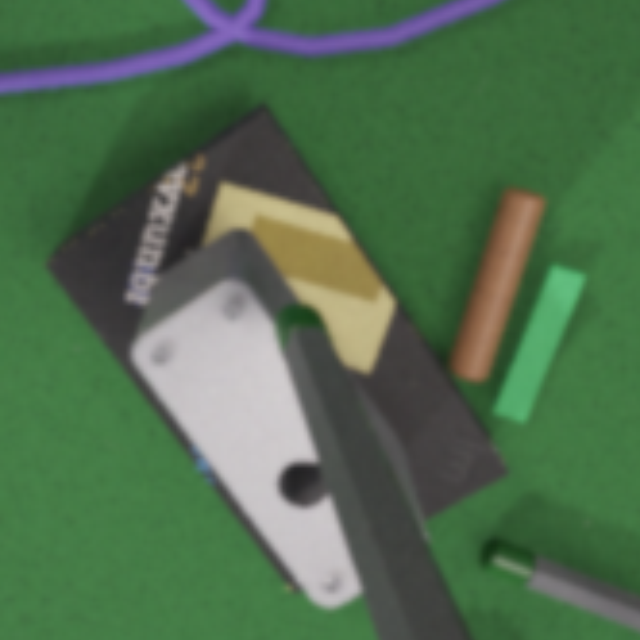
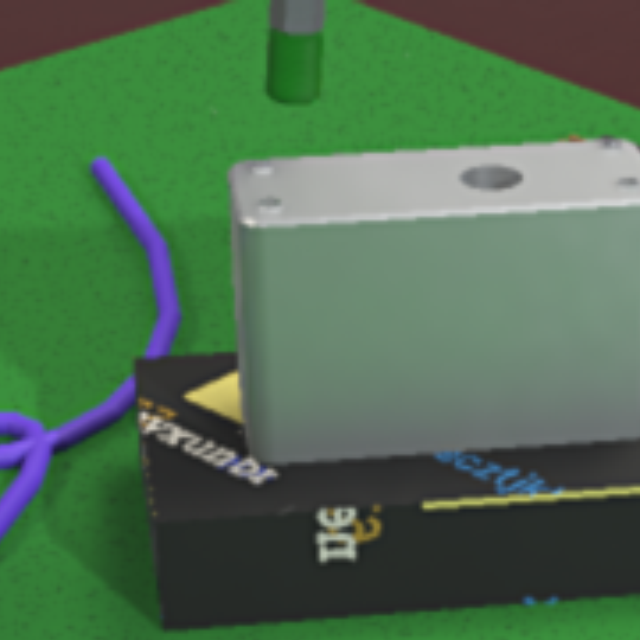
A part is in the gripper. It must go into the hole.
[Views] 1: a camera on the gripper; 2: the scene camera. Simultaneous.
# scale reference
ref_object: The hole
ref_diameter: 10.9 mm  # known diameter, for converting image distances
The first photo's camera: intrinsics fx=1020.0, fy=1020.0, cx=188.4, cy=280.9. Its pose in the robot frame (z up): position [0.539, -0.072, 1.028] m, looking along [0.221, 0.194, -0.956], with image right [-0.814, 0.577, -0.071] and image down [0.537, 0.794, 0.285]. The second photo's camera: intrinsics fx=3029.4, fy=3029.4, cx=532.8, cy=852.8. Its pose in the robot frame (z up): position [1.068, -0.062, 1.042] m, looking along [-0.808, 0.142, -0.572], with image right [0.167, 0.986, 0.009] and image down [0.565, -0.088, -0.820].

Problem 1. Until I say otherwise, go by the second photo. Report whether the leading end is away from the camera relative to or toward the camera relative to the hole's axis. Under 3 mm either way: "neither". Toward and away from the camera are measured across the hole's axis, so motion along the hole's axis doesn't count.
Away
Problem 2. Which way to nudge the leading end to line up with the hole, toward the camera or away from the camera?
Toward
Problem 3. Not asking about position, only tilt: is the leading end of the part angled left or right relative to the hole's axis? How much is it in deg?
5° left
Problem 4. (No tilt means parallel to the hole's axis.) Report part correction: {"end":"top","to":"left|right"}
{"end":"top","to":"left"}
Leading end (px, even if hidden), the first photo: (297, 324)
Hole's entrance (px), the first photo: (303, 484)
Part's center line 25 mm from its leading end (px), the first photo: (320, 380)
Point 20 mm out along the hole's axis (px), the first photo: (307, 536)
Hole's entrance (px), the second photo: (491, 177)
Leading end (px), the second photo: (292, 99)
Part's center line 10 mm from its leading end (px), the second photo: (295, 40)
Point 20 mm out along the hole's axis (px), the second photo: (491, 63)
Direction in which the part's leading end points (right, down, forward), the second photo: [-0.09, 0.86, 0.49]
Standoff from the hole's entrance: 8.3 mm
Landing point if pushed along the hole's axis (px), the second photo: (294, 145)
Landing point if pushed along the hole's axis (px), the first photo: (296, 310)
